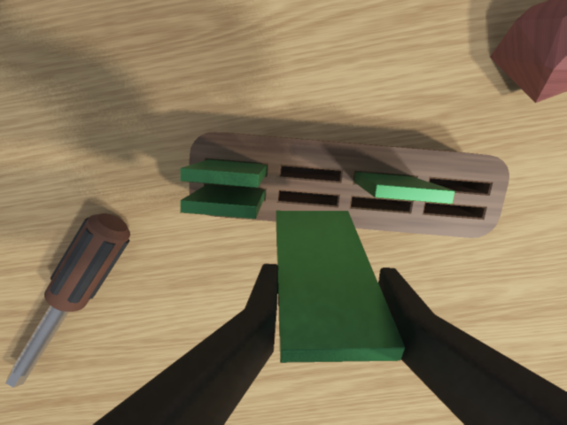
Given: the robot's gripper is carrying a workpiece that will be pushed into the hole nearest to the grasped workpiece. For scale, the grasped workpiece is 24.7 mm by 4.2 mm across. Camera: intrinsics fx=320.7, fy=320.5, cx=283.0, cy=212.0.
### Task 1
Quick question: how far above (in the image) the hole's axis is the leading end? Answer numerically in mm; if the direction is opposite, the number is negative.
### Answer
-1.0

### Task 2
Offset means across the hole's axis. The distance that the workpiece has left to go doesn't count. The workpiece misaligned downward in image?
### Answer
Yes

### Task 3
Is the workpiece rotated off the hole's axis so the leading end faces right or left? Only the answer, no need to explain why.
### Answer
Left

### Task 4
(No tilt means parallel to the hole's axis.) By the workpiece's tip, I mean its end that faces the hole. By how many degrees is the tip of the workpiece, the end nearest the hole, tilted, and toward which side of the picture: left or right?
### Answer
3° to the left

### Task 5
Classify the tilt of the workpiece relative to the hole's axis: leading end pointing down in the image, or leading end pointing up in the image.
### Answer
Up

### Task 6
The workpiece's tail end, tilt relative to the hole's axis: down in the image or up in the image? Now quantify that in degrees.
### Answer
Down, 17 deg

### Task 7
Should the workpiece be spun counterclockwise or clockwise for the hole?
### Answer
Clockwise

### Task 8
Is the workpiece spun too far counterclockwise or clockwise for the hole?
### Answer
Counterclockwise
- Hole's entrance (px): (308, 198)
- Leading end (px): (311, 215)
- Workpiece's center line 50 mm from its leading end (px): (338, 339)
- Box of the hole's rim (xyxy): [278, 190, 338, 206]
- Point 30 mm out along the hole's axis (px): (313, 216)
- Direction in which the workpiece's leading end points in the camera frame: [-0.04, -0.51, 0.86]

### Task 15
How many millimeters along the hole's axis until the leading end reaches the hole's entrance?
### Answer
Unclear when looking along the axis: roughly 17 to 32 mm. A look from the side would help.
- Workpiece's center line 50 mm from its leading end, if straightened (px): (329, 279)
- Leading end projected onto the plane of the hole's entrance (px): (307, 200)
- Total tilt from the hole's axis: 17 deg
